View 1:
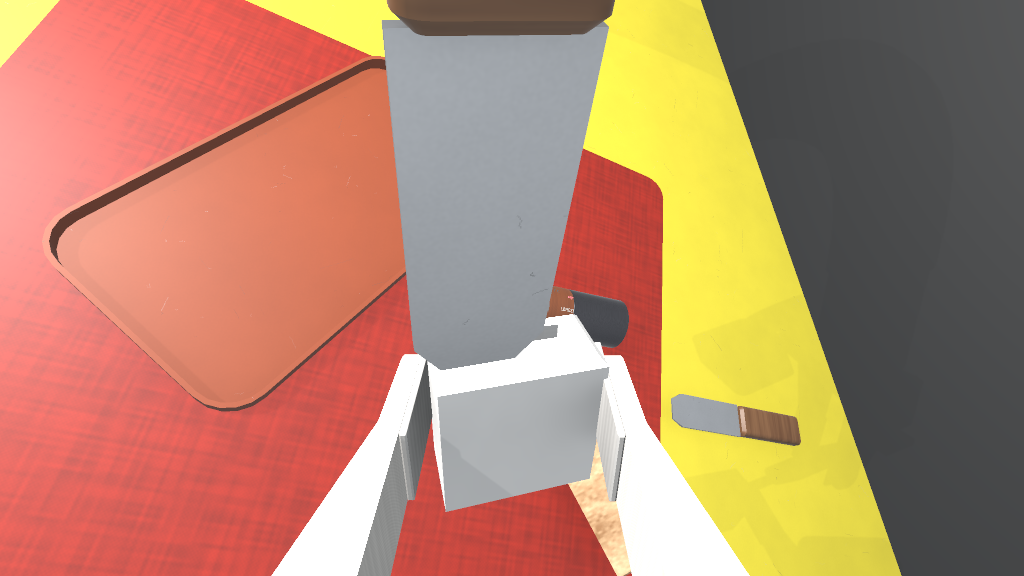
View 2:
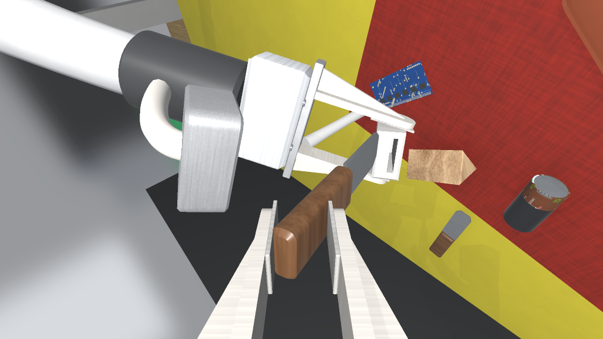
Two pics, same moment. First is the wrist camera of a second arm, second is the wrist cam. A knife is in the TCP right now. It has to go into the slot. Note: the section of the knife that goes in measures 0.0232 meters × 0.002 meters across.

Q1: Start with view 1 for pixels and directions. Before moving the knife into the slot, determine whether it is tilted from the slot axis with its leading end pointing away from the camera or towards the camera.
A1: away
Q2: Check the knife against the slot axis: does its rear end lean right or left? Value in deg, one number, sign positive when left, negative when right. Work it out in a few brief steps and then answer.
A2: Leading end at [477, 362]
50 mm back along its center line: [493, 116]
If it were straight, that would be at [474, 79]
The difference has a component of 21.1 px right
At about 8.01 px/mm, that's 21.1 / 8.01 = 2.6 mm
Its rear end leans asin(2.6 / 50) = 3° that way, so its leading end points left
So: -3
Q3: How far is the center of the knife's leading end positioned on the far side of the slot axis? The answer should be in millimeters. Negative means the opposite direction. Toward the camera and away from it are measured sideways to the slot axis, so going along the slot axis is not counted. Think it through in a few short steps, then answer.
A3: View 1: leading end at [477, 362], slot at [505, 338]
View 2: leading end at [377, 145], slot at [392, 156]
Let g be the gap along the axis, d the offset away from view 1's camera, and s the offset to the right in view 1
s ≈ -5.6 mm
In view 1 it looks -4.6 mm out along the axis: 0.78 g + 0.62 d + 0.02 s = -4.6
In view 2 it looks -9.2 mm across the axis (right is positive): 0.91 d - 0.42 s = -9.2
Solving: g = 4.3 mm, d = -12.7 mm
So: -12.7
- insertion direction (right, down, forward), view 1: [-0.03, 0.84, 0.54]
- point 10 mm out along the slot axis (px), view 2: [392, 162]
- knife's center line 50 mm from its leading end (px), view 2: [350, 176]
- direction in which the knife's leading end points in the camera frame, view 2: [0.48, -0.39, 0.78]
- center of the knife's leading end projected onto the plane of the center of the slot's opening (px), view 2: [377, 143]
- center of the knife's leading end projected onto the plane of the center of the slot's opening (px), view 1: [478, 379]
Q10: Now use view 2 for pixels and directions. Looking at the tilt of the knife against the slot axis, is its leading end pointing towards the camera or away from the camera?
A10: away
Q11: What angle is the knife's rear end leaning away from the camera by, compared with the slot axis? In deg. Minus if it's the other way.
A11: -2
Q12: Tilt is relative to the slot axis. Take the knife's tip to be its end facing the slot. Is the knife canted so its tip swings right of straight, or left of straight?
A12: Right
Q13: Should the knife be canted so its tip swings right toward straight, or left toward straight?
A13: Left
